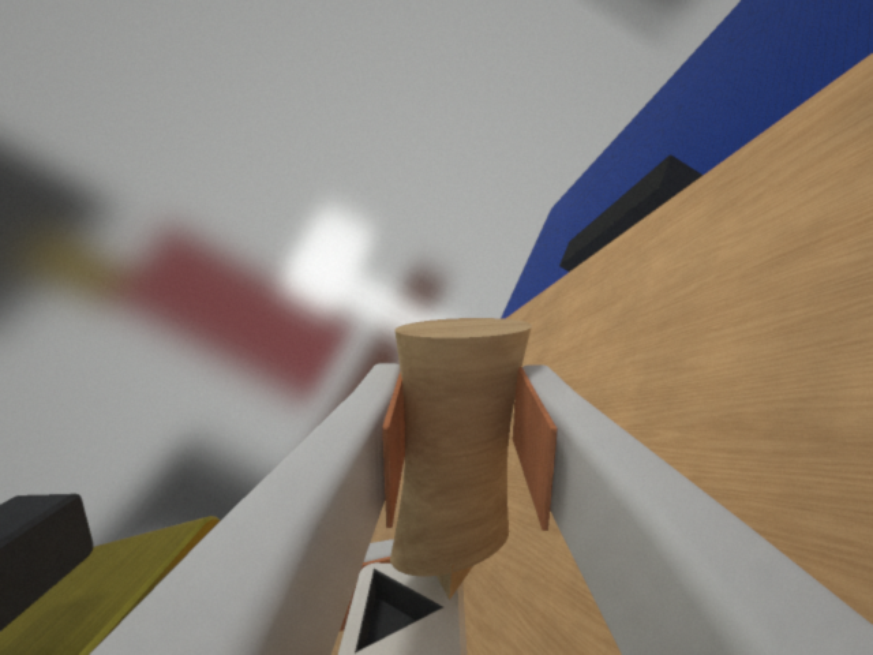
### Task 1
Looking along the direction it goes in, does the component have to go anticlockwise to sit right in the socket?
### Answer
No

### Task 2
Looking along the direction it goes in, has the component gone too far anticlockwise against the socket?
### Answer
Yes

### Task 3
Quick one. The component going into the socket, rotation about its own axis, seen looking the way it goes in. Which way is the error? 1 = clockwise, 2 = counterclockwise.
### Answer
2

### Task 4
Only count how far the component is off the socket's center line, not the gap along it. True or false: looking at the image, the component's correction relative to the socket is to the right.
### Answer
False

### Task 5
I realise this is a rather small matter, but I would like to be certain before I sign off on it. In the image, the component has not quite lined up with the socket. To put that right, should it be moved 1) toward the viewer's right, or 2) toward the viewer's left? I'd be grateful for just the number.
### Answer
2

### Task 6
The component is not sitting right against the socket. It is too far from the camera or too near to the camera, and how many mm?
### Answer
Too far from the camera, by 11 mm.

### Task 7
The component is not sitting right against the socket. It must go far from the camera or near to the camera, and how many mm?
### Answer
Near to the camera, by 11 mm.

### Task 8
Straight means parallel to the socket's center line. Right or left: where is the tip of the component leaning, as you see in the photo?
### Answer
left

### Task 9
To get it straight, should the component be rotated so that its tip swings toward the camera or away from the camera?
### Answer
Toward the camera

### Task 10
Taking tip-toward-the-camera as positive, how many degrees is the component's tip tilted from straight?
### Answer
-3 degrees

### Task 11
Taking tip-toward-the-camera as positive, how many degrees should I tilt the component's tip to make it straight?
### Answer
3 degrees
